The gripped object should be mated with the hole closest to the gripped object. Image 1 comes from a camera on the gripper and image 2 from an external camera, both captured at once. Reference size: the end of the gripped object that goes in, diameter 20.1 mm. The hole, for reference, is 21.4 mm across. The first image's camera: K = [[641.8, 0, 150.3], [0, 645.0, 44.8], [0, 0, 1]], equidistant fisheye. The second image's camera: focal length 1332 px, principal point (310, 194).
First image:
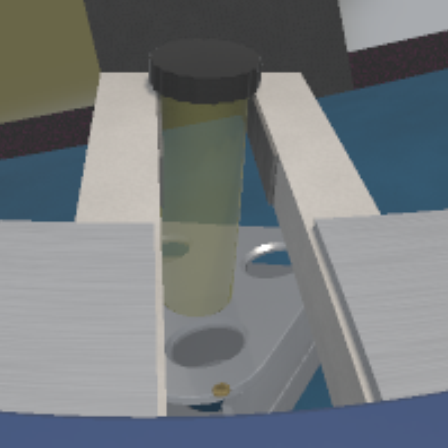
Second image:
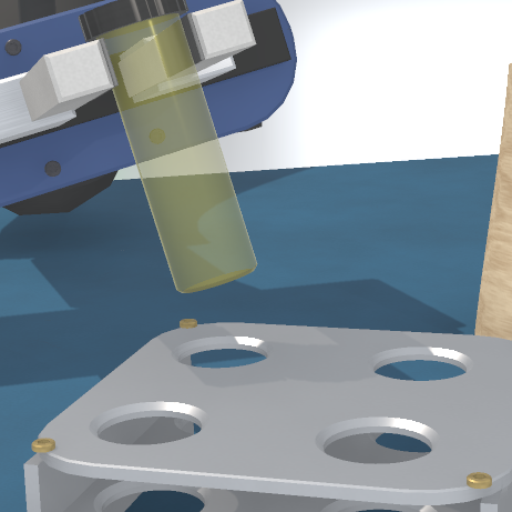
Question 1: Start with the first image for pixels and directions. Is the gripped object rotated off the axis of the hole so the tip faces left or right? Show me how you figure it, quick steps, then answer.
Tip at (195, 294)
50 mm back along its center line: (202, 132)
If it were straight, that would be at (154, 122)
The difference has a component of 43.5 px right
At about 4.16 px/mm, that's 43.5 / 4.16 = 10.5 mm
Its top leans asin(10.5 / 50) = 12° that way, so its tip points left
Final answer: left
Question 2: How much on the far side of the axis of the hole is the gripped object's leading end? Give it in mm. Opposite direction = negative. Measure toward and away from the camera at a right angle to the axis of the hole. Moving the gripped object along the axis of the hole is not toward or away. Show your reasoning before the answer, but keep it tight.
The first image: tip at (195, 294), hole at (206, 341)
The second image: tip at (218, 280), hole at (222, 351)
Let g be the gap along the axis, d the offset away from the first image's camera, and s the offset to the right in the first image
s ≈ 0.0 mm
In the first image it looks 13.4 mm out along the axis: 0.82 g + 0.57 d = 13.4
In the second image it looks 16.7 mm out along the axis: 0.95 g - 0.29 d - 0.1 s = 16.7
Solving: g = 17.2 mm, d = -1.2 mm
Final answer: -1.2
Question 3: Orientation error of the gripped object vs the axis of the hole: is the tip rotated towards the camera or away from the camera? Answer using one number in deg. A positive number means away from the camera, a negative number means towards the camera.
+12
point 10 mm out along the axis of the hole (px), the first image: (199, 313)
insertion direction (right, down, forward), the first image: [0.22, 0.96, 0.14]
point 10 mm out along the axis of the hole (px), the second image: (221, 311)
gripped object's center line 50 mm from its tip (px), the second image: (154, 78)
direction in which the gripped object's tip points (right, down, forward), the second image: [0.30, 0.95, 0.08]
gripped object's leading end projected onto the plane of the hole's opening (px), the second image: (220, 350)
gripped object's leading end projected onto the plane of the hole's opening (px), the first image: (207, 343)
